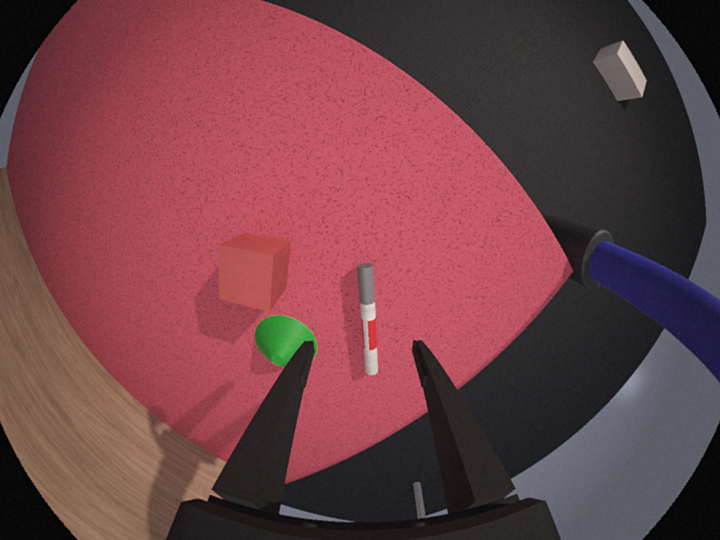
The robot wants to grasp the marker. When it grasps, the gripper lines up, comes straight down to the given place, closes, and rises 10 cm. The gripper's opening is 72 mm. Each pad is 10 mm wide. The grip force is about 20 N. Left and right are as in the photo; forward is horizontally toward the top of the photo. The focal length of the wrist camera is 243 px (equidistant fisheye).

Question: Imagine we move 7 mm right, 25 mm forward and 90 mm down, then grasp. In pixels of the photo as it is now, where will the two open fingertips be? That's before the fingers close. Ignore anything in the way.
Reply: [334, 272] and [404, 272]

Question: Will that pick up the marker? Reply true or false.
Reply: true

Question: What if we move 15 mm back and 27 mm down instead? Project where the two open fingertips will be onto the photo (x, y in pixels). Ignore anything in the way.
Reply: [321, 340] and [404, 339]

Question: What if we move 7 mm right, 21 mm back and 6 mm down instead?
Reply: [326, 362] and [416, 360]
